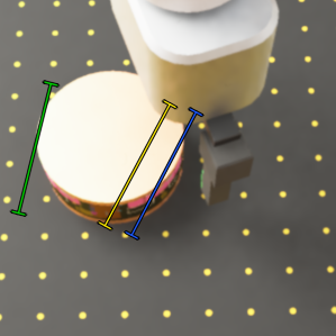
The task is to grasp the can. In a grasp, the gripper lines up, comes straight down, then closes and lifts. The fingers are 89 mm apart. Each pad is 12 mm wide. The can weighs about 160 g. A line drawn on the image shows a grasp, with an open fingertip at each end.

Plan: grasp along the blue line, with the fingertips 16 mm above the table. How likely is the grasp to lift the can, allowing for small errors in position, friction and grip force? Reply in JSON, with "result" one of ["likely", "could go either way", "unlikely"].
{"result": "unlikely"}
